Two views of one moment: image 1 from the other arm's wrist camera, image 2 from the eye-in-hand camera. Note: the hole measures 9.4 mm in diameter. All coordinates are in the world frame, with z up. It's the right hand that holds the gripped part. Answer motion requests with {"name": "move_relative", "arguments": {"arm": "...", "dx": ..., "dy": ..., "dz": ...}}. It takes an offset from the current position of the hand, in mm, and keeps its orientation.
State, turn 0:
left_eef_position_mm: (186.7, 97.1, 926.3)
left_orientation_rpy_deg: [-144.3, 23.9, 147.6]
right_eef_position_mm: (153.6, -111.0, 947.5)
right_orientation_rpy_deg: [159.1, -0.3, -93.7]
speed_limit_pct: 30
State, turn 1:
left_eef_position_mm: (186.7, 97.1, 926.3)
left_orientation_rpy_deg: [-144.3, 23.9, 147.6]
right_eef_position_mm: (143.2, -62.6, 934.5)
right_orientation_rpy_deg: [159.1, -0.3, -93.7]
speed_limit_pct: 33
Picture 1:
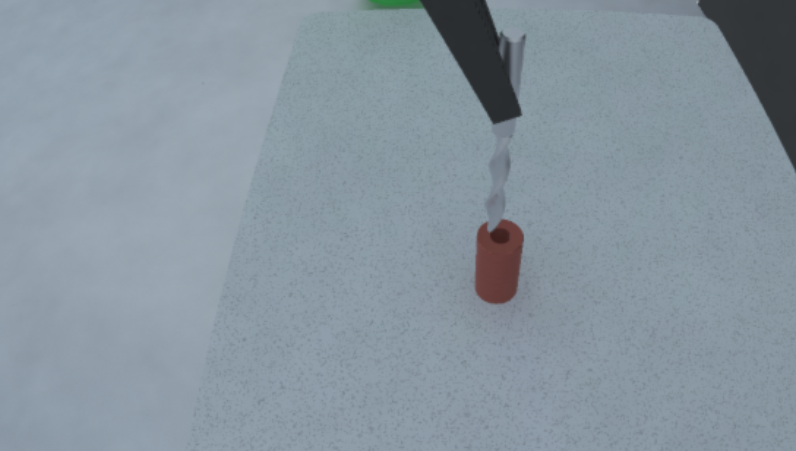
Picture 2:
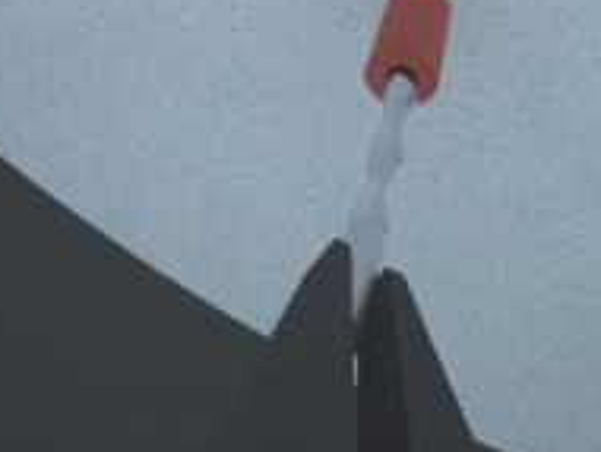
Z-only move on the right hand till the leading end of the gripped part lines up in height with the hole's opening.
{"name": "move_relative", "arguments": {"arm": "right", "dx": 0.0, "dy": 0.0, "dz": -7.7}}
